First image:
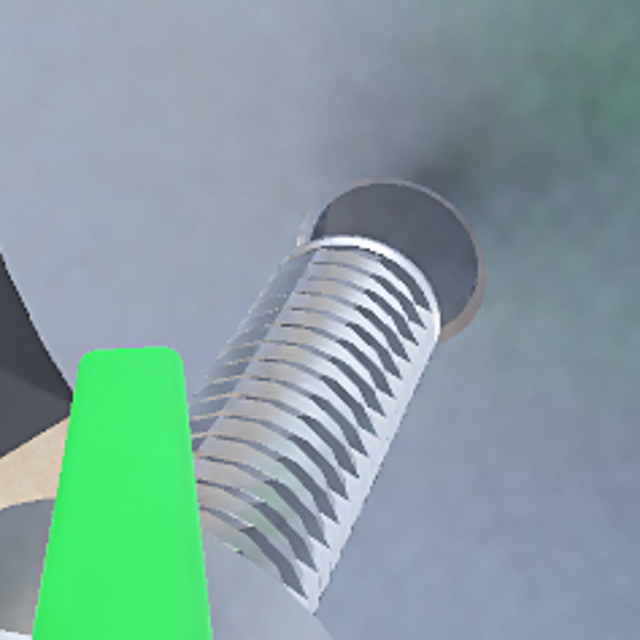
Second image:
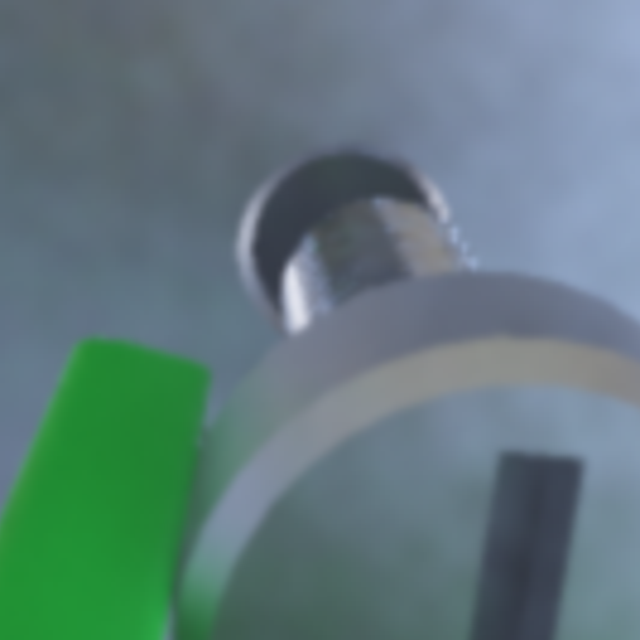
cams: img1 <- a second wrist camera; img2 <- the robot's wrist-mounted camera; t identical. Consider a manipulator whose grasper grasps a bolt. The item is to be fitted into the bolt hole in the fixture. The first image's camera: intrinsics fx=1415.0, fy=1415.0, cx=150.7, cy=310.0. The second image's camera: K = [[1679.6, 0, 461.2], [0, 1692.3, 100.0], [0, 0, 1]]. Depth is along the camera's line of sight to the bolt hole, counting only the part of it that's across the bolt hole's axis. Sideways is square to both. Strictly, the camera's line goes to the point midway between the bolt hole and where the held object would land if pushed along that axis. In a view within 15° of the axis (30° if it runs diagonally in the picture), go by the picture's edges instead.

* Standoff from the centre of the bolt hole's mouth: 9 mm
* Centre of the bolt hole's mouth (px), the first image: (389, 266)
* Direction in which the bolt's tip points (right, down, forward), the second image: [-0.14, -0.17, 0.97]
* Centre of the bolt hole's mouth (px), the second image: (347, 249)
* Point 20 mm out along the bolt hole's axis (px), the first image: (303, 415)
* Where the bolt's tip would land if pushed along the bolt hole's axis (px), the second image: (363, 253)

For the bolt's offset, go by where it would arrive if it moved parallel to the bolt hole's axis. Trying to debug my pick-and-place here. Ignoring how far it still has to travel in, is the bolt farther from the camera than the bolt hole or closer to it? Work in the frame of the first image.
Closer

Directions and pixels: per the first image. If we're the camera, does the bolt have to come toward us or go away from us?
away from us
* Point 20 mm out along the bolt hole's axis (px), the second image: (383, 347)
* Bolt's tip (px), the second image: (379, 291)
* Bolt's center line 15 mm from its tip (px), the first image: (285, 436)
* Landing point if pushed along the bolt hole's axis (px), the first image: (389, 252)
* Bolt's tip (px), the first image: (356, 309)

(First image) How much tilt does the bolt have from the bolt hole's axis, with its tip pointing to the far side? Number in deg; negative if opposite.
-1

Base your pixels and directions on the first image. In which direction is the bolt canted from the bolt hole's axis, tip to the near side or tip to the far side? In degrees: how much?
1 degree to the near side
